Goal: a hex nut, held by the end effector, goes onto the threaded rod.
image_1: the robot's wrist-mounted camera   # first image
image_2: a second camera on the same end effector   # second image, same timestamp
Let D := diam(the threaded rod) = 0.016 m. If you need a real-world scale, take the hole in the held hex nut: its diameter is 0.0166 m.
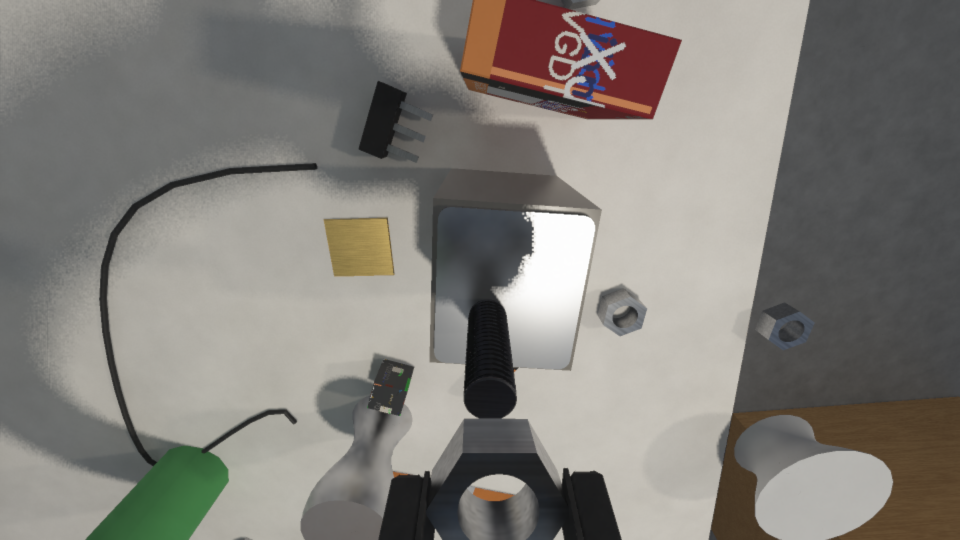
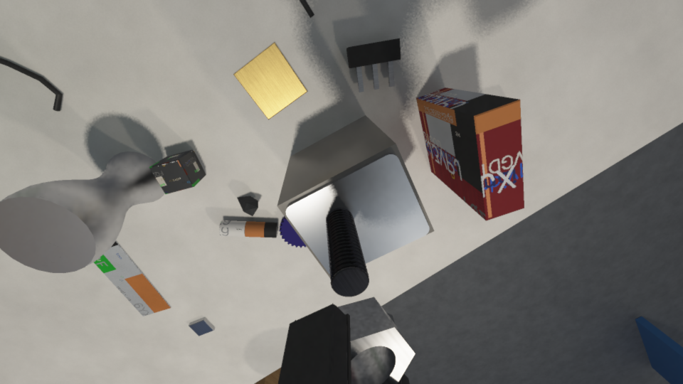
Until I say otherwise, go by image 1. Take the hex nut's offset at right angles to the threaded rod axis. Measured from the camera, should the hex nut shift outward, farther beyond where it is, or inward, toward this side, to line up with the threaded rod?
Inward
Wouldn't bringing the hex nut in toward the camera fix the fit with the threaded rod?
Yes
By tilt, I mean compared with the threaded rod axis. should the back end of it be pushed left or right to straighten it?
left
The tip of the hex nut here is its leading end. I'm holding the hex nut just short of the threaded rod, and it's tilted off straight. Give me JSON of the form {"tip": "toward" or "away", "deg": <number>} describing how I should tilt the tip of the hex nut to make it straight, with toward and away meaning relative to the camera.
{"tip": "toward", "deg": 15}
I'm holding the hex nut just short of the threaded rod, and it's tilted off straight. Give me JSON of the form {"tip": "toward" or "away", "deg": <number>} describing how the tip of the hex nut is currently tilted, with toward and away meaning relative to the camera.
{"tip": "away", "deg": 15}
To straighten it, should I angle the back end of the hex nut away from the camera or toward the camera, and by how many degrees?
Away from the camera, 15 degrees
